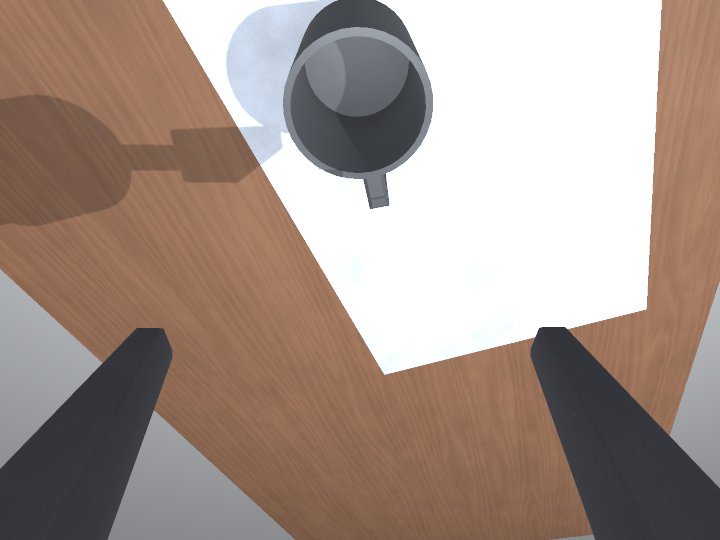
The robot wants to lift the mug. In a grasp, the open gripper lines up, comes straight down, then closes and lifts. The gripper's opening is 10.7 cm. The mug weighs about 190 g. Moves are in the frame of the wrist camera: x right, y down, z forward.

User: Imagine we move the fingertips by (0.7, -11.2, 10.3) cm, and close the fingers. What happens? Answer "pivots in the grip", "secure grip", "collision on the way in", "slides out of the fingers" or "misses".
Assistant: secure grip

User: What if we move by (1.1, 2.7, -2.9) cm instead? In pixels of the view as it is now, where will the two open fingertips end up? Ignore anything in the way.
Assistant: (158, 483) and (634, 479)

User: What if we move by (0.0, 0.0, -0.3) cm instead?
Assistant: (163, 341) and (538, 340)

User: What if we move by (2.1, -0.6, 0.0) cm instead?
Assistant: (242, 320) and (607, 319)

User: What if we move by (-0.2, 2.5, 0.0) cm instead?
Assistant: (160, 427) and (526, 424)
